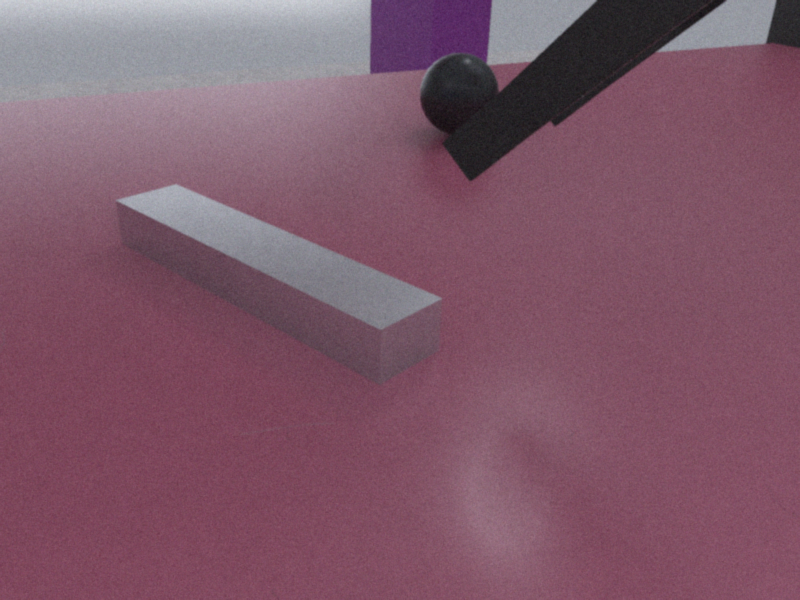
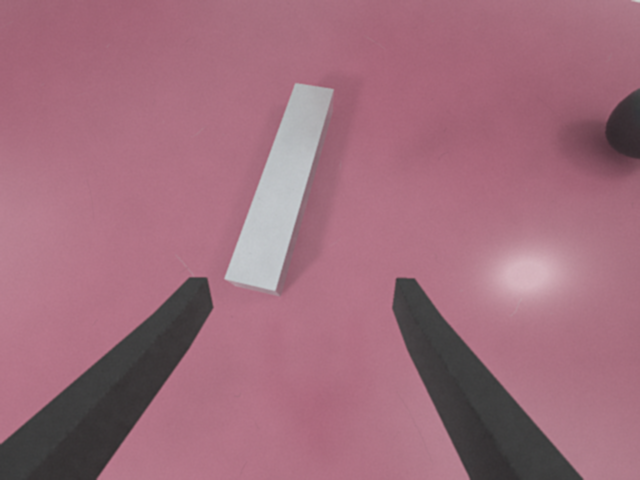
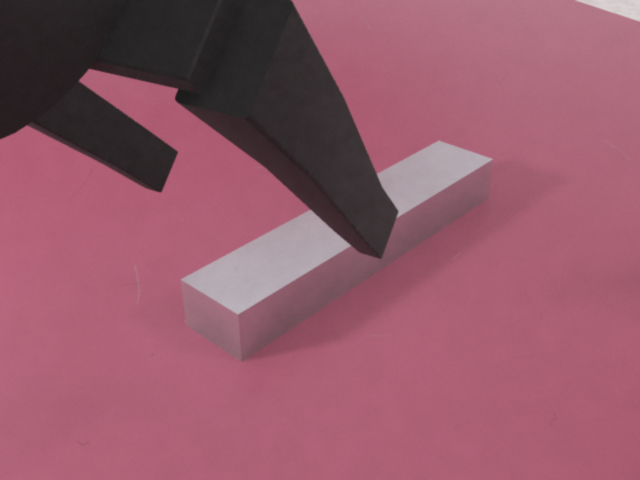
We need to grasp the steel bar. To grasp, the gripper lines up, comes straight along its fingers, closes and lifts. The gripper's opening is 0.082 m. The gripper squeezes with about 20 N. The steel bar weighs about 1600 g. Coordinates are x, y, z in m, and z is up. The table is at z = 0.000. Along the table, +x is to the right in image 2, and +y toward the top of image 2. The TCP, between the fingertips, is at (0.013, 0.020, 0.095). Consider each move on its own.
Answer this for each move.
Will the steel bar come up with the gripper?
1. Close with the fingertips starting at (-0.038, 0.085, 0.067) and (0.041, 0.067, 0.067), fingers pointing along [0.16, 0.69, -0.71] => No.
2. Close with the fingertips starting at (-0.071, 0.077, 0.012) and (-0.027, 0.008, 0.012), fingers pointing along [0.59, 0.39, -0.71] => No.
